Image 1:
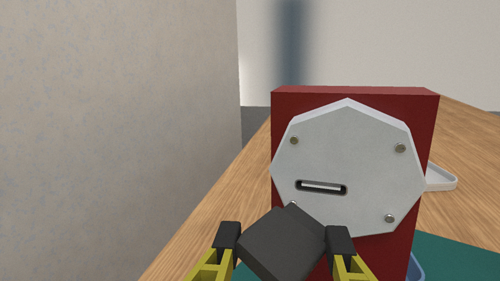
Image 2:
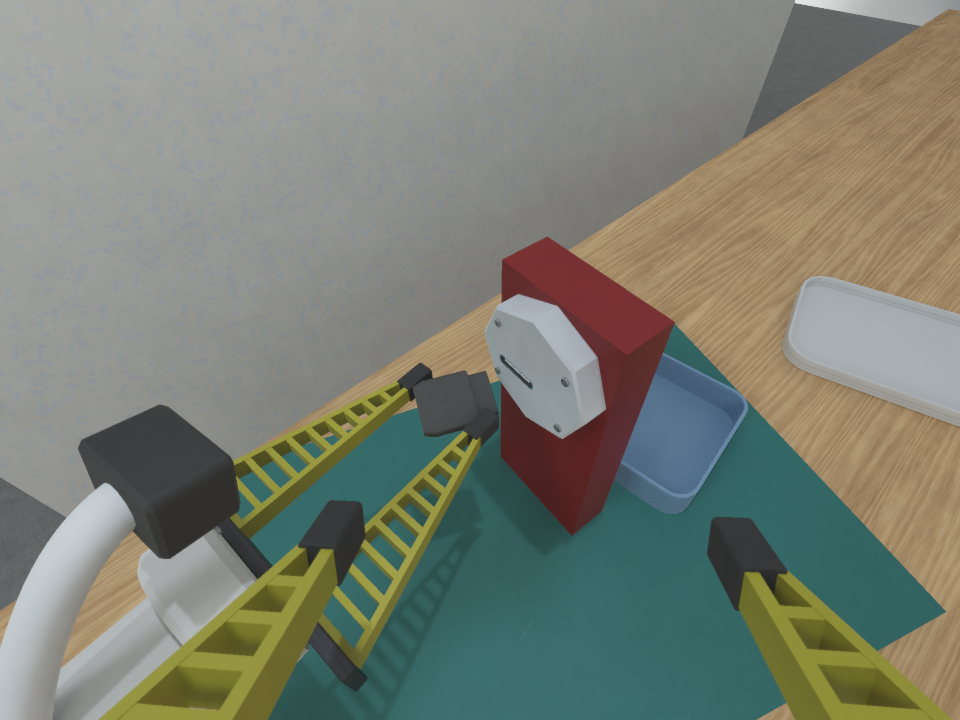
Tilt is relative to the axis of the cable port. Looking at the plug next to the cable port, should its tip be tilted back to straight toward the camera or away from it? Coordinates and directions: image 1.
Its tip should be tilted back away from the camera.

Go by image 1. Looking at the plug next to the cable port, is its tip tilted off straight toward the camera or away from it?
Its tip is tilted off toward the camera.

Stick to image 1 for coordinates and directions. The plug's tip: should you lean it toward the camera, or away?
away

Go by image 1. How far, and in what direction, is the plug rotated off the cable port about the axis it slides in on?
20 degrees clockwise

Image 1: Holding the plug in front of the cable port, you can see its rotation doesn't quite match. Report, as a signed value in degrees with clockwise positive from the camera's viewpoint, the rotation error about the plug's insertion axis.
+20 degrees

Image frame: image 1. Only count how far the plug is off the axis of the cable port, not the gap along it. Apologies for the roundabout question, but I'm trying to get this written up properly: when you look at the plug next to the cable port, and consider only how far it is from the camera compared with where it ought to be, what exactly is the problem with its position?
It's too far from the camera

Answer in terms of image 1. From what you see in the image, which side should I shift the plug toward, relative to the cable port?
The right

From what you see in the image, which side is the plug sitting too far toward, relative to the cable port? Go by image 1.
The left

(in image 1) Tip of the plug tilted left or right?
Right

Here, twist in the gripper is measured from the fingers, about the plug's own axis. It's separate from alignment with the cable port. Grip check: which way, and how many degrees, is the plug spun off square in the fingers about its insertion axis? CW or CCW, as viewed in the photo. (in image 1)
CW 19°
